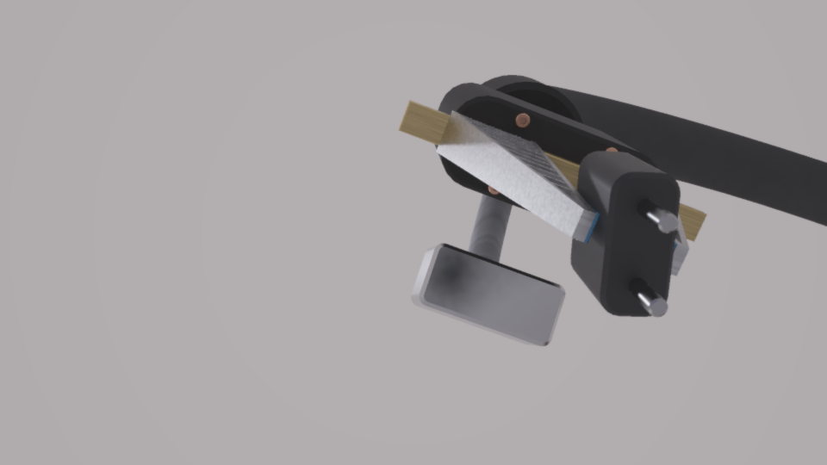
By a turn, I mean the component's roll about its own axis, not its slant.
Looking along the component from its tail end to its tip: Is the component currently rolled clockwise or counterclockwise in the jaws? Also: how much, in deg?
clockwise, 18°
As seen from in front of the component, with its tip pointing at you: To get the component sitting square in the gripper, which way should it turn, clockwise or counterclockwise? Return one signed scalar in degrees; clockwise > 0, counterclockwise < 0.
18
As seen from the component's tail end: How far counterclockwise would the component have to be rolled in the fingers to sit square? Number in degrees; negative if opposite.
18
